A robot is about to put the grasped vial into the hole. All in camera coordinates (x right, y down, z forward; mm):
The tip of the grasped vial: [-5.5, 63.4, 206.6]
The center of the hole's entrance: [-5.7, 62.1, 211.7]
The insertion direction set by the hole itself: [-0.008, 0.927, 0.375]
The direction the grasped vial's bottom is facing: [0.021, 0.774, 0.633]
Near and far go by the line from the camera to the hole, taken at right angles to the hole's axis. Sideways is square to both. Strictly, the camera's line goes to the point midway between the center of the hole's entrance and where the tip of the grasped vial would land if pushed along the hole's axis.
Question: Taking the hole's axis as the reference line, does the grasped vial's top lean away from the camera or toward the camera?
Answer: Toward
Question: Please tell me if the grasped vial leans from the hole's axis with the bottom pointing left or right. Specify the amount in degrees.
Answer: 2 degrees right
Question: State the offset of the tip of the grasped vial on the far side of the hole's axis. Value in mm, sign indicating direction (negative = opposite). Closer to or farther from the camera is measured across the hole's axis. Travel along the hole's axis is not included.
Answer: -5.2
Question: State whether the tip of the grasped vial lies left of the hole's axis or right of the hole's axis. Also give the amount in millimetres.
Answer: 0.1 mm right
